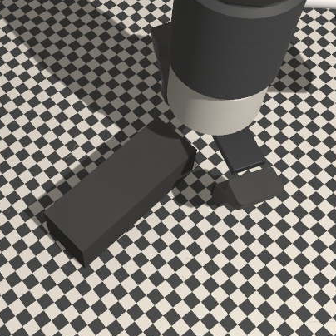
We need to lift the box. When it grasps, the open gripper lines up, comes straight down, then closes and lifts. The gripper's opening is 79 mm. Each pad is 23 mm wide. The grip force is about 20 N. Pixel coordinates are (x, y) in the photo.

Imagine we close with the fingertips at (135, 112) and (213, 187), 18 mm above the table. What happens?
It's held firmly, and lifts cleanly.
